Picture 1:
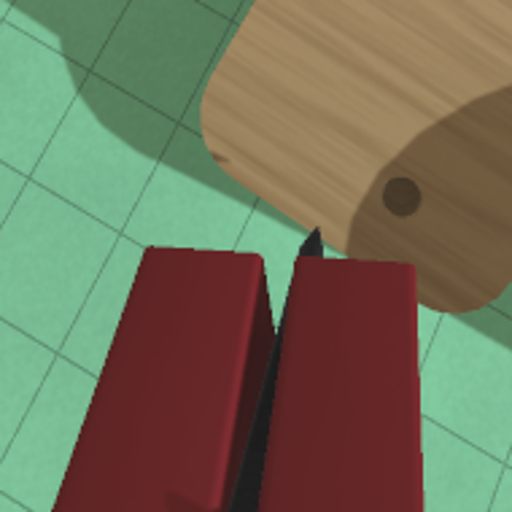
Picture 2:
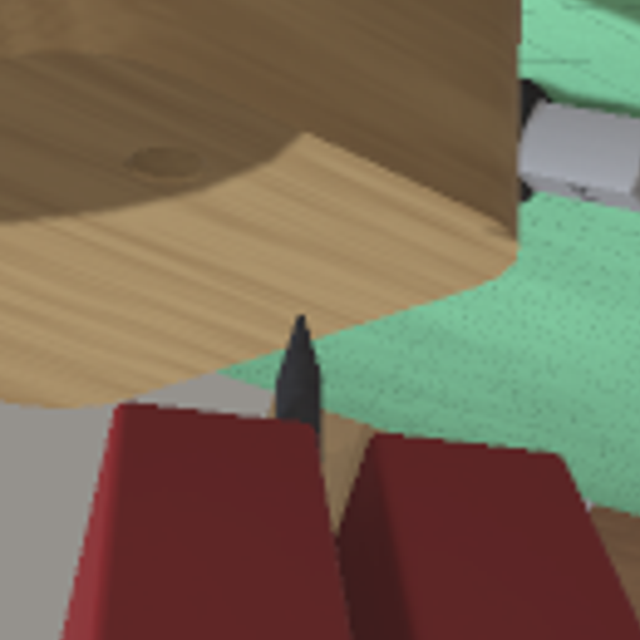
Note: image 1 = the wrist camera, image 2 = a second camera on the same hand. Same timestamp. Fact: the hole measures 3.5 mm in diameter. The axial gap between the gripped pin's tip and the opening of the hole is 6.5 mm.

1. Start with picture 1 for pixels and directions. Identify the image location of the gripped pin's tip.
(317, 228)

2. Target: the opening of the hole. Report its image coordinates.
(401, 198)

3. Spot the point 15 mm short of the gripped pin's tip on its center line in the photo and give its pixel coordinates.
(284, 361)

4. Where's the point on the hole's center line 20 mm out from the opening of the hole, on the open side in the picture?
(381, 348)

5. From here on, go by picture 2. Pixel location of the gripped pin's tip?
(301, 315)

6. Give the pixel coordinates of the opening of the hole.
(167, 166)

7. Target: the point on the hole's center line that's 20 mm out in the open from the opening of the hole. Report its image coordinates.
(139, 578)

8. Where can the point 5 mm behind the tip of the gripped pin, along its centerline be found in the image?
(299, 414)

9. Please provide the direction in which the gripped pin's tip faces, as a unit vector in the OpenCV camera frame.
[0.06, -0.93, 0.36]

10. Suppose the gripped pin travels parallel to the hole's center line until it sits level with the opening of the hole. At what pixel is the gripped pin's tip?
(306, 189)

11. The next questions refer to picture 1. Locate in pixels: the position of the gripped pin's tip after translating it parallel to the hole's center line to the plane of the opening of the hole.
(328, 187)

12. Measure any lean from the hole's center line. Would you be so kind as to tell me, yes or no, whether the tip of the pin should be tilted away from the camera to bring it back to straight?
Yes

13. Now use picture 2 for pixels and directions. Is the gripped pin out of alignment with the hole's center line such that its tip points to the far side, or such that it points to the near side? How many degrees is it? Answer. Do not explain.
Far side, 3.4°

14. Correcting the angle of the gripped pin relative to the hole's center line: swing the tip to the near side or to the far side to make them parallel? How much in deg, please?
Near side, 3.4°
